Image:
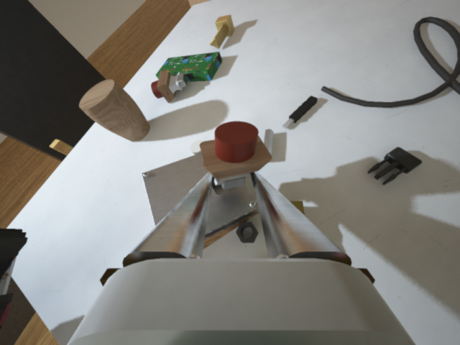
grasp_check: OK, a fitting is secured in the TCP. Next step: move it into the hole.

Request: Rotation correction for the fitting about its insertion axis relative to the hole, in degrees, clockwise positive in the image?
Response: -11

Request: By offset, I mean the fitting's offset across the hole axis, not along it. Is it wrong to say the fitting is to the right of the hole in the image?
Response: No

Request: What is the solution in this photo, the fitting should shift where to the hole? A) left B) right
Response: A

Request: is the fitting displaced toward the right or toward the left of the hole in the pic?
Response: toward the right

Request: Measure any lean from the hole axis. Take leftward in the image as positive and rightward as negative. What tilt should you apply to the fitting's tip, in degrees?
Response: -2°

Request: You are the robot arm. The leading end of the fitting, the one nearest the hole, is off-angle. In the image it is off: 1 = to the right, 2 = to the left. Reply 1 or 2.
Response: 2

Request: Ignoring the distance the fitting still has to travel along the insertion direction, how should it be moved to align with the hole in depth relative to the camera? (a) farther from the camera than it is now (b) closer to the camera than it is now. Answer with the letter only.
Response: a

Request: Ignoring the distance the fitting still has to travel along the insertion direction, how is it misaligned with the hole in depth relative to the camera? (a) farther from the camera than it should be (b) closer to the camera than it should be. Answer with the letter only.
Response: b

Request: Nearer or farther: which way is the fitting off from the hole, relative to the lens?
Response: Nearer

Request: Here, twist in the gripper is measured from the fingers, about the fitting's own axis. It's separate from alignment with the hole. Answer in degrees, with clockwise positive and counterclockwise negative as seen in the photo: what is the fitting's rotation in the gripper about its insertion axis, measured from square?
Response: -17°
